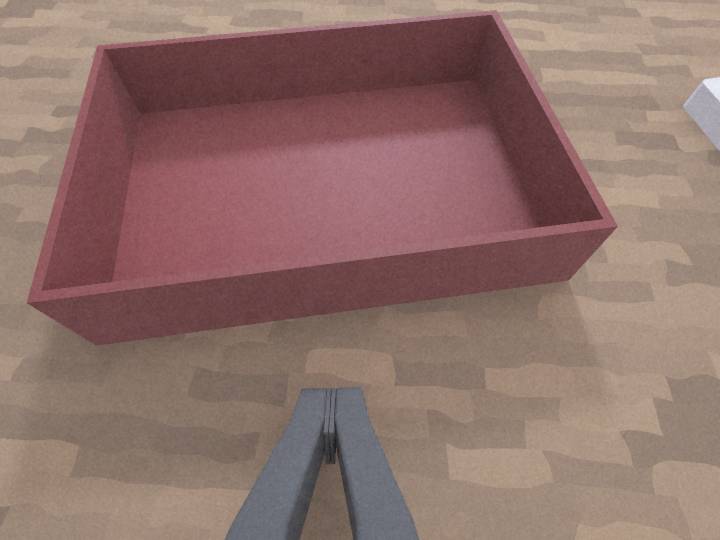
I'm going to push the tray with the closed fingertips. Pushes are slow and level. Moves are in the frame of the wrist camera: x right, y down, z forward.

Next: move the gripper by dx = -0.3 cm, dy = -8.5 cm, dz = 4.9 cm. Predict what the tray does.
It slides along with almost no turn.
